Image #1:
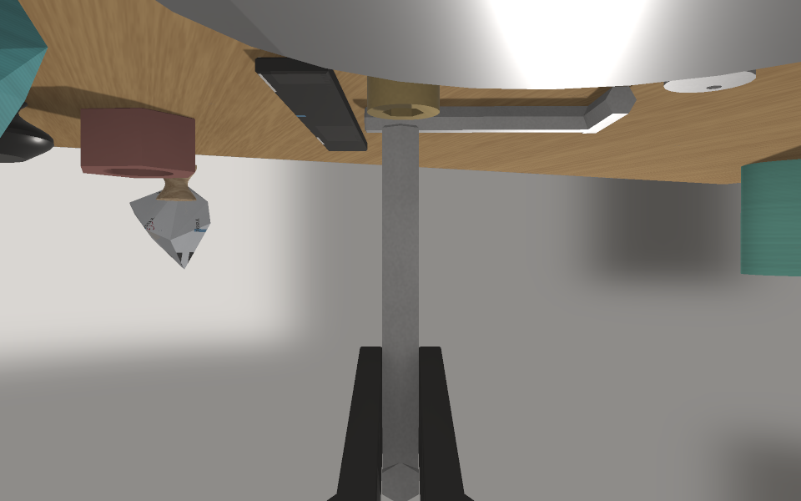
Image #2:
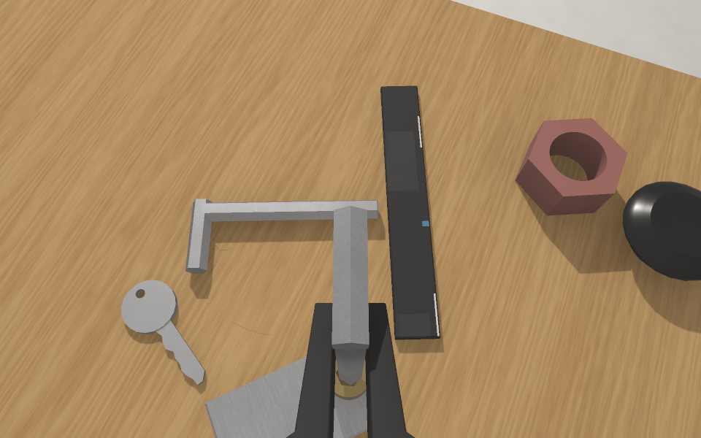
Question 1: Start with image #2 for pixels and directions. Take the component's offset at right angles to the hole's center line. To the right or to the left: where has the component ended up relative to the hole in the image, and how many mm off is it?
To the right, 0.7 mm
